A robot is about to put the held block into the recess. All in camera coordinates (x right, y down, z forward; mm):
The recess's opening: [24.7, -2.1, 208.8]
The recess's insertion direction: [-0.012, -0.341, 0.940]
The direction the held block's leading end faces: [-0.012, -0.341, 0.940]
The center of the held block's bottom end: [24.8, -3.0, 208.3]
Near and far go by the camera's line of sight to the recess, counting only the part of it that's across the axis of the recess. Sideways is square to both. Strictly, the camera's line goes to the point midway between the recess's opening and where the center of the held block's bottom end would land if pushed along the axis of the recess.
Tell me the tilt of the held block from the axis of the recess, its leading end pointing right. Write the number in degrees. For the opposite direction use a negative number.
0.0
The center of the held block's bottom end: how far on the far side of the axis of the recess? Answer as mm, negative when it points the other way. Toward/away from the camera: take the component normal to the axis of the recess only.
-0.8
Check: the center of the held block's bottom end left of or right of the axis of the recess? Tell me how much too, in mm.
0.4 mm right
